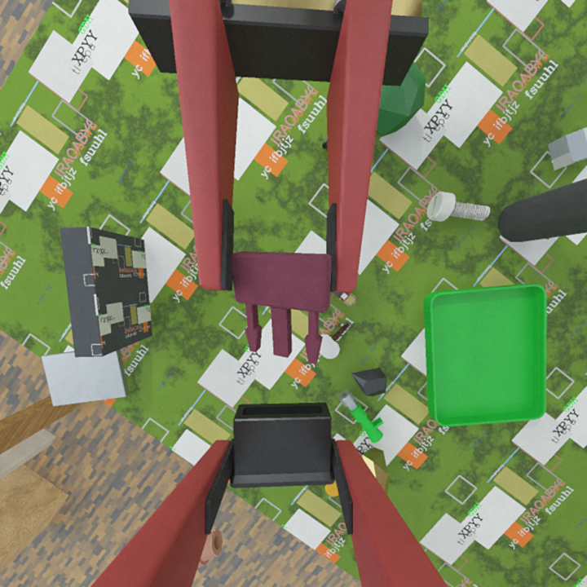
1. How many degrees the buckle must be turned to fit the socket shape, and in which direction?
23° counterclockwise

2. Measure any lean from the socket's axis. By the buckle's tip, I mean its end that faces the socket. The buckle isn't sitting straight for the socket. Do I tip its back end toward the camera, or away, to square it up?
Away

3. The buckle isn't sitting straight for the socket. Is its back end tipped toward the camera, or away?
Toward

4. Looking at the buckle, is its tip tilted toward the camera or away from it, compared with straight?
away

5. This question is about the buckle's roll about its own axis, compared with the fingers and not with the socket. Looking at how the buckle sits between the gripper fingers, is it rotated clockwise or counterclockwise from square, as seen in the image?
Clockwise

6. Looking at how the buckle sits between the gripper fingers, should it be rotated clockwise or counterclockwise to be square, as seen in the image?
Counterclockwise

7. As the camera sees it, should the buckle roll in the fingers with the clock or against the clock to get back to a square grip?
against the clock

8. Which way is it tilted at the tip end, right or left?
right

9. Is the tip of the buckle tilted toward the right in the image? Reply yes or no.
yes

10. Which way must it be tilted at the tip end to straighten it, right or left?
left
